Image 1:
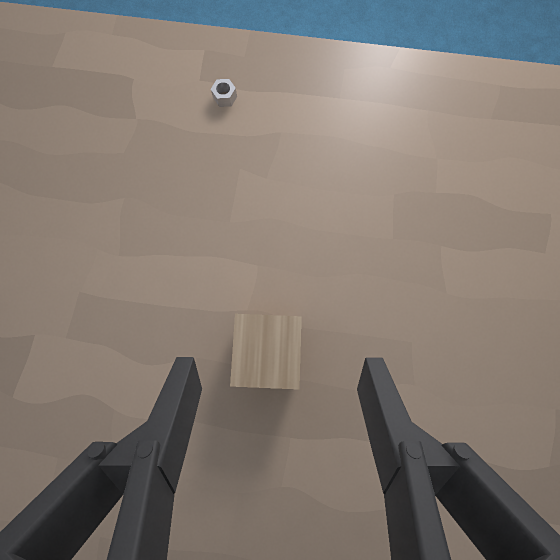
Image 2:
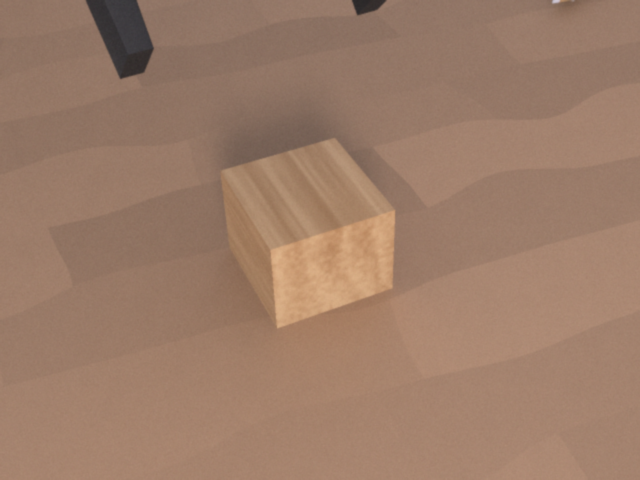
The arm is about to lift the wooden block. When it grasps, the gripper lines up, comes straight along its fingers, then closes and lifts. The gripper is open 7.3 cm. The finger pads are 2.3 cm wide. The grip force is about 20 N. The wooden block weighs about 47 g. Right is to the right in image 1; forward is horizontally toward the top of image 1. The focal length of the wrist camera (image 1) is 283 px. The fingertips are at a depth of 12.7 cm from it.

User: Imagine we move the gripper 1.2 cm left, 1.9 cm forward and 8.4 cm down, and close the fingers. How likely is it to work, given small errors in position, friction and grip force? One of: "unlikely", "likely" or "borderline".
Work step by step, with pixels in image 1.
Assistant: Open fingertips: [215, 329] and [312, 330]
Their height above the table: 1.3 cm
Way in: clear.
The fingers overlap it by 4.3 cm from their tips.
Width at the pads: 4.5 cm
Once gripped, the pads press on it head-on.
Weight: about 47 g
Center of mass: [267, 348]
The pads can hold that.
Answer: likely
